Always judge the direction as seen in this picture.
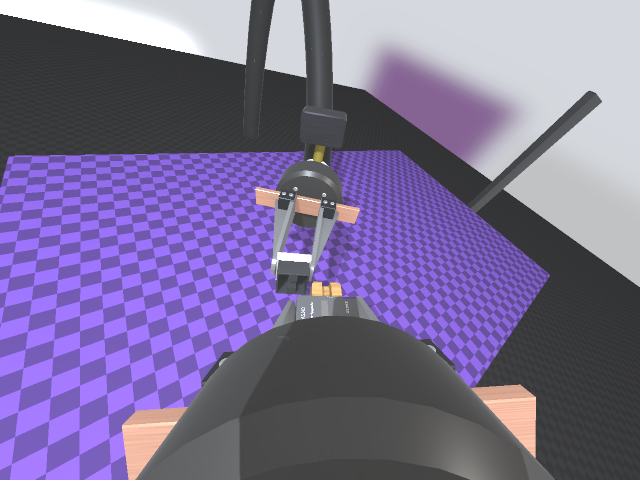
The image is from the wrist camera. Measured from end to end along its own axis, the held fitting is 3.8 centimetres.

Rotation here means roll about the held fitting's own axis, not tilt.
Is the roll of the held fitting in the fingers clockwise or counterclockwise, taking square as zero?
Clockwise
